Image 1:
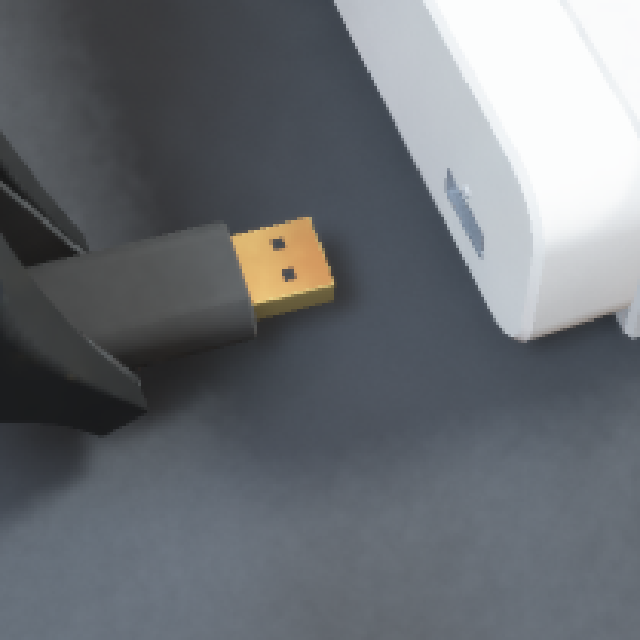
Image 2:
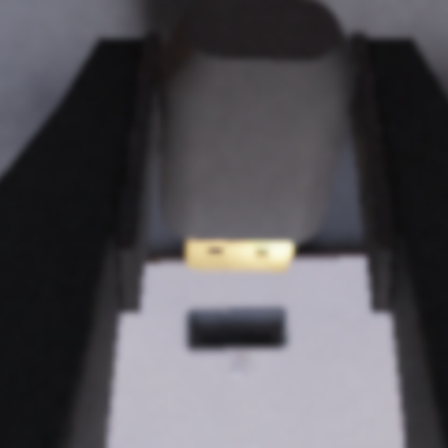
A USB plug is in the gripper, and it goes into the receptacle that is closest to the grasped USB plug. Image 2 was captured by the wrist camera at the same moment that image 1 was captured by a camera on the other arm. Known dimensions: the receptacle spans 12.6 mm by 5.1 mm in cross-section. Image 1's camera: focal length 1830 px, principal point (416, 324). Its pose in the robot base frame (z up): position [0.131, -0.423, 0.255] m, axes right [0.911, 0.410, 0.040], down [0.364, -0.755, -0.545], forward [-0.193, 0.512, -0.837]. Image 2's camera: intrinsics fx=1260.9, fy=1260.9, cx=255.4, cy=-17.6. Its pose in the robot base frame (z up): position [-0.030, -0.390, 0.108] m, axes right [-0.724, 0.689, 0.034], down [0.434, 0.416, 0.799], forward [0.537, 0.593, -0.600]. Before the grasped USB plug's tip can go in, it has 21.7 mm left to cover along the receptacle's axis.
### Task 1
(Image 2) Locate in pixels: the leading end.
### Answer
(237, 253)

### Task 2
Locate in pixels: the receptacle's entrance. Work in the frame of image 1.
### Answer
(464, 214)

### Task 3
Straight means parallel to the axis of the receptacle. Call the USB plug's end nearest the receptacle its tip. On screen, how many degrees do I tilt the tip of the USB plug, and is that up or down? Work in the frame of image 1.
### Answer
3°, up

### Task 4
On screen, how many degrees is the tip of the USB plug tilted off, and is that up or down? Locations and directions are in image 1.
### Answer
3°, down

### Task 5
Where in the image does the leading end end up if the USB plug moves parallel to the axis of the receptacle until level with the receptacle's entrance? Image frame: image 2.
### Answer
(238, 324)

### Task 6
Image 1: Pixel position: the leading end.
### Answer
(322, 258)

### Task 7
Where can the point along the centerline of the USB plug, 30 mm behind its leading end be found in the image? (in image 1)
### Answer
(113, 310)

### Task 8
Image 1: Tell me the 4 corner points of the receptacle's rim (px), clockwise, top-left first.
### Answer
(448, 170), (483, 237), (480, 258), (446, 192)

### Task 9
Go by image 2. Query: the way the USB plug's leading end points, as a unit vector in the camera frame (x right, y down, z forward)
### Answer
[-0.06, 0.60, 0.80]

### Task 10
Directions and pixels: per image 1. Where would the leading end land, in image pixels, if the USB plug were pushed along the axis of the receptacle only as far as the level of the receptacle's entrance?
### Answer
(463, 215)

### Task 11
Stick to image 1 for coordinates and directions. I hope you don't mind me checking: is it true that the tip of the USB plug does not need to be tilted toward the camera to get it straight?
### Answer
Yes

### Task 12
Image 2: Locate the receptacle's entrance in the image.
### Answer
(236, 329)

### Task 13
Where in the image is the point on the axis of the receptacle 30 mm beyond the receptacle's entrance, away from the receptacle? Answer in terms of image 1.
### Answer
(267, 274)

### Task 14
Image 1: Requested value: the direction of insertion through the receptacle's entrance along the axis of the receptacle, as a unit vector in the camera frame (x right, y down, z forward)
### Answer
[0.93, -0.29, 0.24]
